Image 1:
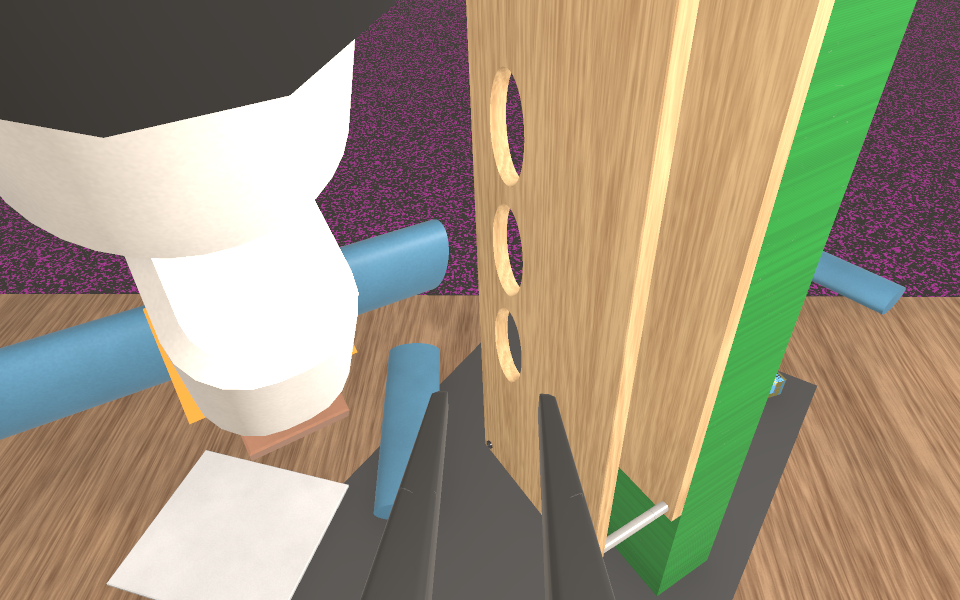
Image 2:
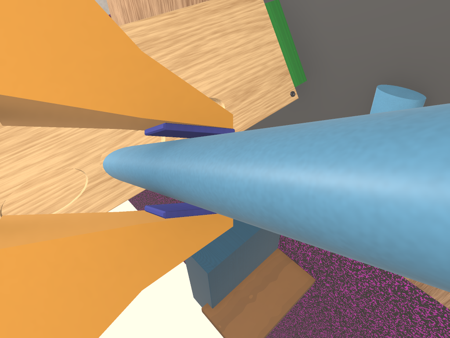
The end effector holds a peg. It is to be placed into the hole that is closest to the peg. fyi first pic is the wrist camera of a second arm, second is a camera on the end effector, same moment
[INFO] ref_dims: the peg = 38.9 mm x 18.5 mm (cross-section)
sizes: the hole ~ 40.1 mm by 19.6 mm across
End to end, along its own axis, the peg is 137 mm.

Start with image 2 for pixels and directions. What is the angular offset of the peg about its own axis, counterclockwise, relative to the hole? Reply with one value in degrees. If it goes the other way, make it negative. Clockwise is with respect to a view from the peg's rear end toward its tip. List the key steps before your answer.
Across its tip, its midline runs from (146, 183) to (146, 145)
Matched to the hole, that would run from (155, 181) to (137, 147)
So it's rolled about 29° clockwise
Final answer: -29
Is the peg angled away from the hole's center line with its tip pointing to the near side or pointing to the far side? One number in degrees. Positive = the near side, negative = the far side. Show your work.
If it were straight, the peg would be seen about 18° from end-on
It's seen about 16° from end-on
Its rear end leans 18 - 16 = 2° to the near side, so its tip points to the far side
Final answer: -2
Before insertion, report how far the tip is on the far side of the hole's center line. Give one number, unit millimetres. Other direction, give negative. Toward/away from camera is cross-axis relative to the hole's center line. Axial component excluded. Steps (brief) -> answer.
Image 2: tip at (146, 164), hole at (134, 150)
Image 1: tip at (431, 256), hole at (507, 252)
Let g be the gap along the axis, d the offset away from image 2's camera, and s the offset downward in image 2
s ≈ 7.9 mm
In image 2 it looks 4.0 mm out along the axis: 0.28 g + 0.96 d - 0.08 s = 4.0
In image 1 it looks 25.0 mm out along the axis: 0.89 g + 0.4 d + 0.21 s = 25.0
Solving: g = 27.7 mm, d = -3.3 mm
Final answer: -3.3
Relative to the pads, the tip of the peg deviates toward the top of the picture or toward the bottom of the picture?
Up
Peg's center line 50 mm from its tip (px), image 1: (292, 301)
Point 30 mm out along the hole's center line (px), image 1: (435, 280)
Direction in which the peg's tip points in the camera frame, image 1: [0.85, -0.31, 0.42]
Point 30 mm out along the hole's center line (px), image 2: (152, 147)
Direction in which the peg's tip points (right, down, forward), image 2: [-0.50, -0.03, 0.86]
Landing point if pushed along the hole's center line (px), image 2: (130, 165)
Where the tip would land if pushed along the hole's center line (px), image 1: (497, 230)
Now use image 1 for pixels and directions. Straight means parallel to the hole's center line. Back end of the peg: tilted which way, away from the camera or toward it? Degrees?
Toward the camera, 2°
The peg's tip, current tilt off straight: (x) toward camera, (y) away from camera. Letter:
y
